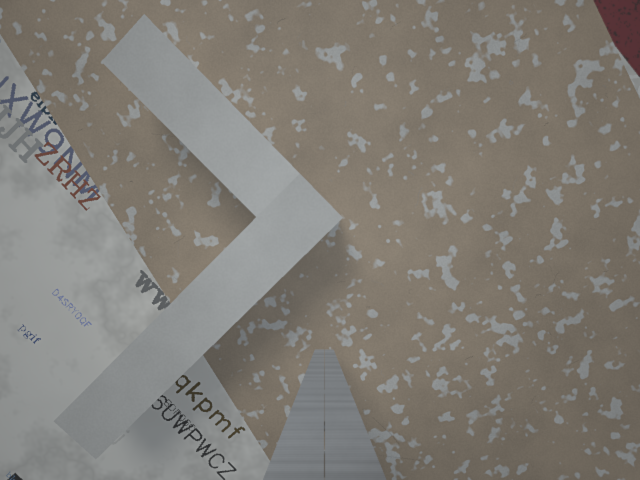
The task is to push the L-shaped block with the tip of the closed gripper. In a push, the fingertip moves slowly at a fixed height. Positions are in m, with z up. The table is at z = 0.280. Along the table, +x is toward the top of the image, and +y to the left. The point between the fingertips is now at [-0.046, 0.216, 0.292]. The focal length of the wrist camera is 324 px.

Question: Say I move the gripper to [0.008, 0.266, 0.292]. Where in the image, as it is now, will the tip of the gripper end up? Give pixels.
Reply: [213, 240]

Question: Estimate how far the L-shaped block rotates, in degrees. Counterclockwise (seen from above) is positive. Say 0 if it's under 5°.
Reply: 0

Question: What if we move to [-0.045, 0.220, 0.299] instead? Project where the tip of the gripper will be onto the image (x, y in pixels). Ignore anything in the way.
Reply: [314, 358]

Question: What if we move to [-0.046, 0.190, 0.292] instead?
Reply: [378, 356]
